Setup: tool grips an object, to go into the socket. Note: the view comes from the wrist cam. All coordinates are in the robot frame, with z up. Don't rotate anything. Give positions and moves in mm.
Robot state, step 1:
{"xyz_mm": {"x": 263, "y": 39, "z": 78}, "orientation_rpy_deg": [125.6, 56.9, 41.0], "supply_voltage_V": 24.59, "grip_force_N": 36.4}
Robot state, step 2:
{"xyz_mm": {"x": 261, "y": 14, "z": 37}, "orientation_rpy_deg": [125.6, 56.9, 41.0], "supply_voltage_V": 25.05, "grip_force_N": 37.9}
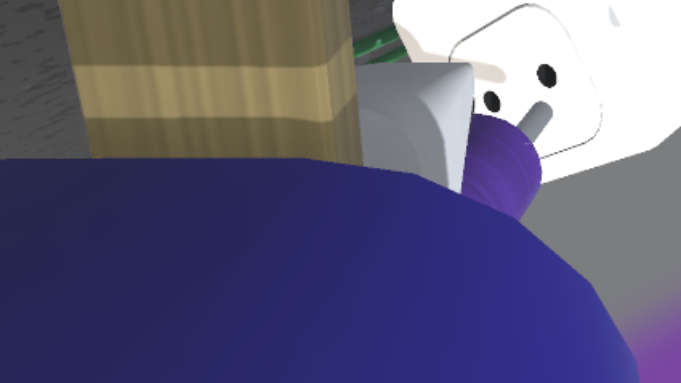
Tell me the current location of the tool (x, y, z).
{"x": 261, "y": 14, "z": 37}

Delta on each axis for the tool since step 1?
{"x": -2, "y": -25, "z": -41}
